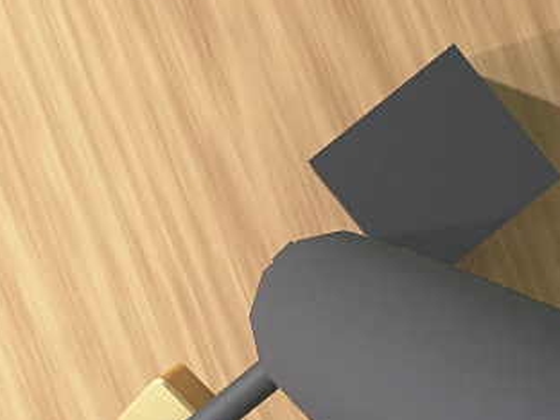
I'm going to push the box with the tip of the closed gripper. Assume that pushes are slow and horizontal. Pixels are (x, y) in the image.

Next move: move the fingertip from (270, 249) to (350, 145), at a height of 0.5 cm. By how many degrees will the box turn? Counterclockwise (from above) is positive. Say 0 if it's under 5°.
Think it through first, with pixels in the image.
In the image, it goes mostly up.
The center of mass is at (433, 174). Projected to the push's height, it's at (431, 178).
The push's line passes left of the center of mass.
Pushing up, left of the center of mass, turns it clockwise.
Answer: -26
